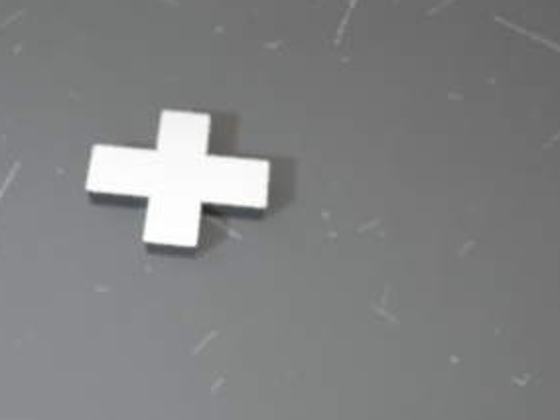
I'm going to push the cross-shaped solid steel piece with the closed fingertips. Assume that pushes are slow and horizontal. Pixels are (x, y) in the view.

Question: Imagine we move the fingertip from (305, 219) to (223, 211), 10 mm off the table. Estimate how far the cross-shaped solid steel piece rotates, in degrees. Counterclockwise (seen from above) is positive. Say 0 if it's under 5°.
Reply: -10
